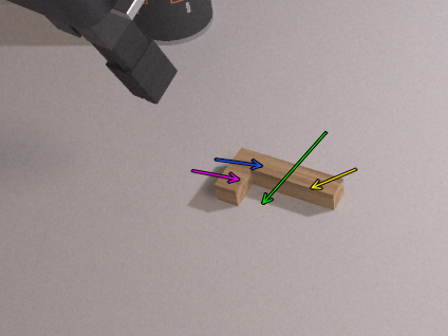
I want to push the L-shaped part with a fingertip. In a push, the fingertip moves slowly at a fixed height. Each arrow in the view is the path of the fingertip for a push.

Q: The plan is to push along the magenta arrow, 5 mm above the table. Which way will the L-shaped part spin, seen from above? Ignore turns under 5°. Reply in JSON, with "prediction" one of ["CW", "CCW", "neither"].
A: {"prediction": "neither"}
